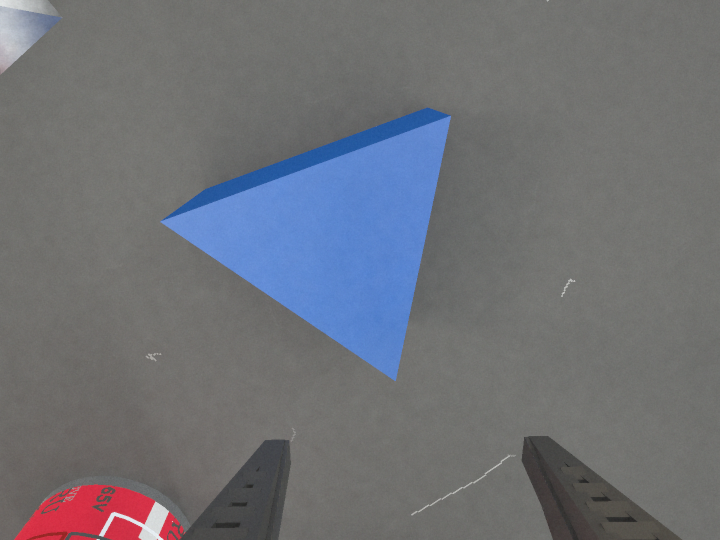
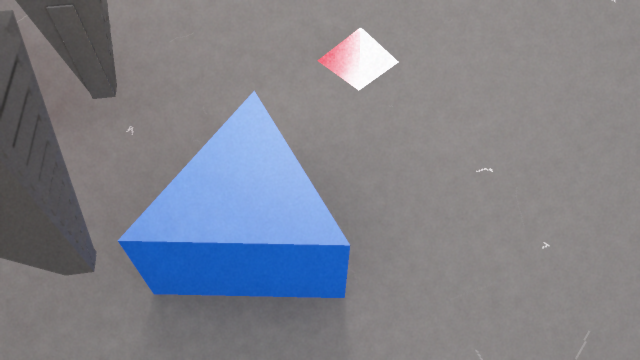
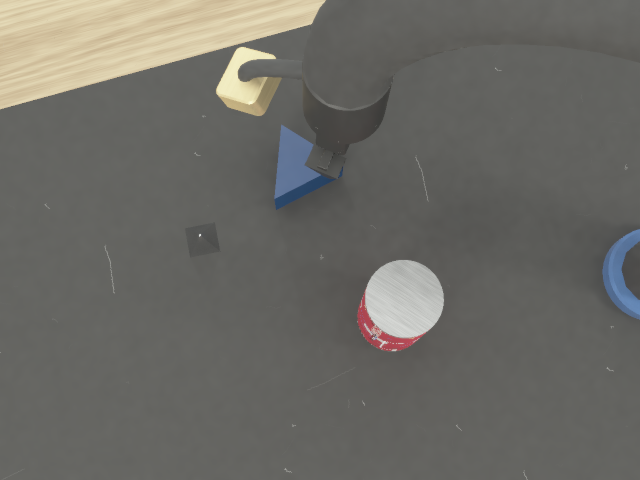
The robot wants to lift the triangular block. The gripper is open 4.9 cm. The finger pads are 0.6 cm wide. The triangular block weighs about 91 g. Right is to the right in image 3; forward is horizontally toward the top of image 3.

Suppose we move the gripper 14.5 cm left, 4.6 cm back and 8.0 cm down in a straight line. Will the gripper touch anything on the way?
Yes
